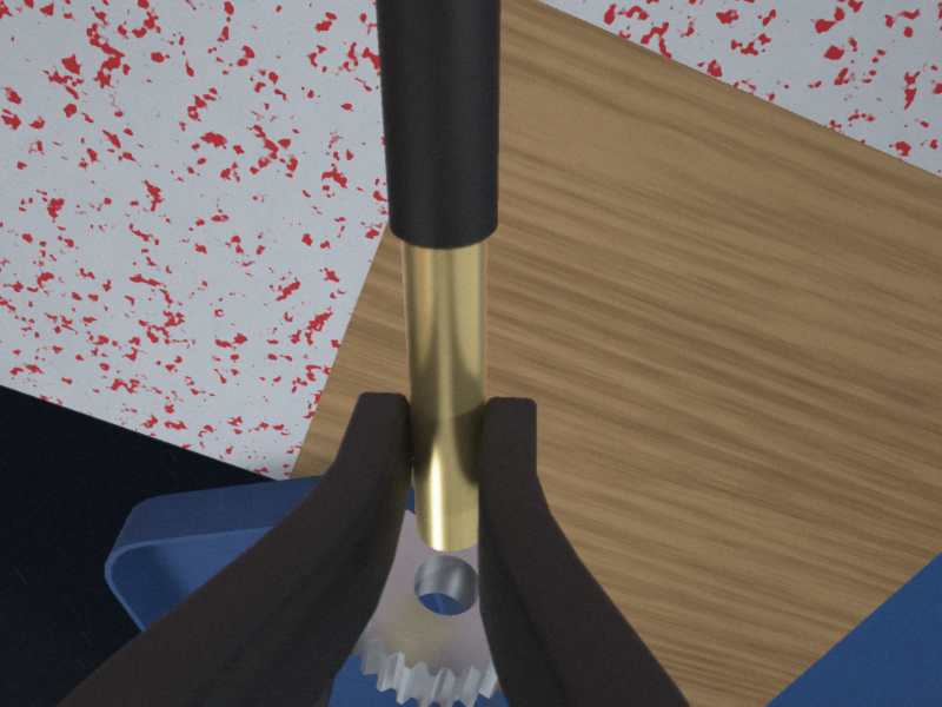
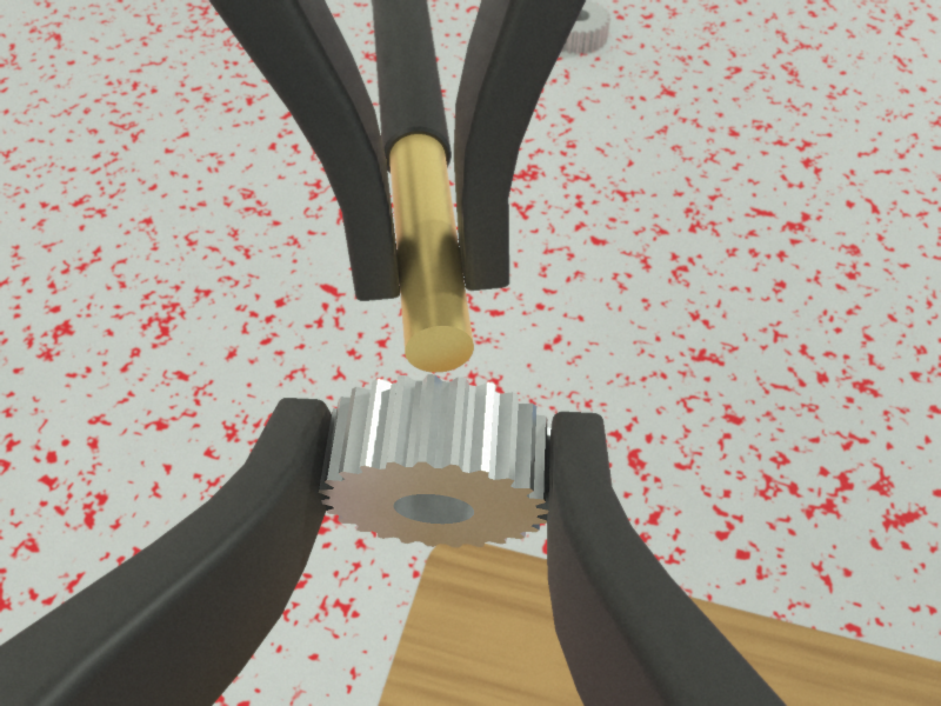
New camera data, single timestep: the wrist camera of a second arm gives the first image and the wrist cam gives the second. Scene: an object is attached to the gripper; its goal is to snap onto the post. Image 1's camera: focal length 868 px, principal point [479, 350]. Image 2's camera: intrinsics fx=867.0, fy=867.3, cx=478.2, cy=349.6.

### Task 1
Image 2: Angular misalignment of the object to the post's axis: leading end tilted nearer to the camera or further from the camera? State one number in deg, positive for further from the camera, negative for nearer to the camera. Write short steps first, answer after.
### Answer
If it were straight, the object would be seen about 53° from end-on
It's seen about 64° from end-on
Its rear end leans 64 - 53 = 11° further from the camera, so its leading end points nearer to the camera
Answer: -11

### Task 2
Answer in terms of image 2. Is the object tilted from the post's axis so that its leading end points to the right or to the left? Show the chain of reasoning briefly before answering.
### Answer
Leading end at [441, 429]
10 mm back along its center line: [435, 493]
If it were straight, that would be at [447, 487]
The difference has a component of 13.3 px to the left
At about 7.26 px/mm, that's 13.3 / 7.26 = 1.8 mm
Its rear end leans asin(1.8 / 10) = 10° that way, so its leading end points to the right
Answer: right

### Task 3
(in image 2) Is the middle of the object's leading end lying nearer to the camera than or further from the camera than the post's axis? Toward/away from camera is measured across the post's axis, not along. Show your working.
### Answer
Image 2: leading end at [441, 429], post at [439, 349]
Image 1: leading end at [447, 584], post at [451, 525]
Let g be the gap along the axis, d the offset away from image 2's camera, and s the offset to the right in image 2
s ≈ -1.0 mm
In image 2 it looks 11.4 mm out along the axis: 0.74 g + 0.67 d = 11.4
In image 1 it looks 9.5 mm out along the axis: 0.72 g - 0.69 d + 0.09 s = 9.5
Solving: g = 14.4 mm, d = 1.1 mm
Answer: further
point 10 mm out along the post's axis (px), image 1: [452, 570]
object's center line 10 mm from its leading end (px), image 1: [438, 614]
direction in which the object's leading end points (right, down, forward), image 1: [0.17, -0.71, -0.68]
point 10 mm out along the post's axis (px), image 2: [445, 400]
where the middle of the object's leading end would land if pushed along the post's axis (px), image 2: [433, 355]
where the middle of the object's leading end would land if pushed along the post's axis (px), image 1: [445, 520]
